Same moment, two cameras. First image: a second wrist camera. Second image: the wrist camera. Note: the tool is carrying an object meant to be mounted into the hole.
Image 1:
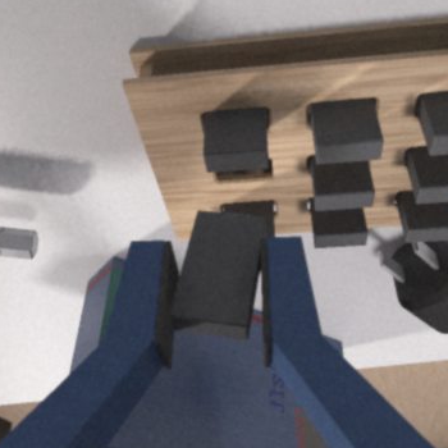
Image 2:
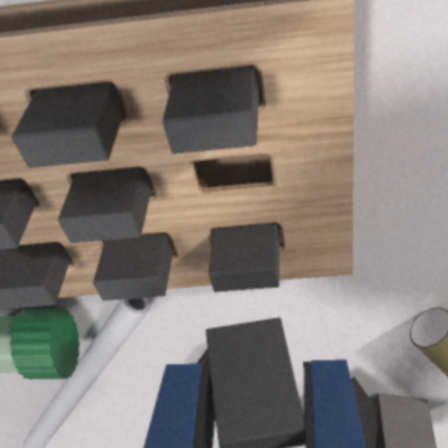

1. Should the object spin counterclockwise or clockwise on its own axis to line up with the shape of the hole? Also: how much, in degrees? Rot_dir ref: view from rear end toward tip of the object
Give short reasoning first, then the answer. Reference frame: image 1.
Across its tip, its midline runs from (199, 217) to (266, 225)
Matched to the hole, that would run from (199, 219) to (266, 223)
So it's rolled about 4° clockwise
Final answer: 4 deg counterclockwise
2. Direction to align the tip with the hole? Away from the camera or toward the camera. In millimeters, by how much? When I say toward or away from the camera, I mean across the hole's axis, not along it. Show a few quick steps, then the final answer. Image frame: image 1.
Image 1: tip at (232, 221), hole at (243, 171)
Image 2: tip at (244, 331), hole at (233, 175)
Let g be the gap along the axis, d the offset away from image 1's camera, and s the offset to the right in image 1
s ≈ -2.7 mm
In image 1 it looks 10.6 mm out along the axis: 0.72 g + 0.69 d + 0.01 s = 10.6
In image 2 it looks 28.5 mm out along the axis: 0.57 g - 0.81 d + 0.12 s = 28.5
Solving: g = 29.2 mm, d = -15.0 mm
Final answer: 15.0 mm away
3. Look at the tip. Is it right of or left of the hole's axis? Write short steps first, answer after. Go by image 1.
Tip at (232, 221), hole at (243, 171)
Gap along the axis ≈ 29.2 mm
Pushed straight in, it lands at (233, 129)
Its miss has a component of 10.2 px left
Scale that way ≈ 3.83 px/mm
Offset = 10.2 / 3.83 = 2.7 mm
Final answer: Left
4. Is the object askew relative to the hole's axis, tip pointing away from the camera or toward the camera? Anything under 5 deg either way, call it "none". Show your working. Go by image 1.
If it were straight, the object would be seen about 52° from end-on
It's seen about 53° from end-on
Its rear end leans 53 - 52 = 1° away from the camera, so its tip points toward the camera
Final answer: none
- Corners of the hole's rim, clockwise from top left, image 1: (212, 163), (272, 159), (273, 178), (216, 182)
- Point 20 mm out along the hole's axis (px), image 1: (244, 229)
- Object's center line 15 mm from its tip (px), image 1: (219, 281)
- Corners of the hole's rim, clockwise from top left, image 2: (190, 163), (269, 155), (274, 187), (199, 194)
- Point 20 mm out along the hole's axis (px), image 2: (227, 240)
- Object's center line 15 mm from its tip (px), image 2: (255, 394)
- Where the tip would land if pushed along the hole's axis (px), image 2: (249, 233)
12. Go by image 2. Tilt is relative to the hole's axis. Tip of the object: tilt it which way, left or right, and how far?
10° to the right
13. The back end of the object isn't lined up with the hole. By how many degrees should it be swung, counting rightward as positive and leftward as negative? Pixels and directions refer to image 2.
-10°
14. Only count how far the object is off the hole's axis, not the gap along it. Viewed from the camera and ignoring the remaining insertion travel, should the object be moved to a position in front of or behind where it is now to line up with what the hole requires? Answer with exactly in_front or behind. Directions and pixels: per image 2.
in_front
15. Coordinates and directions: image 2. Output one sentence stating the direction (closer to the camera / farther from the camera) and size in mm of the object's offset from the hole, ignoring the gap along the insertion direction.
The object is 14.6 mm farther from the camera.
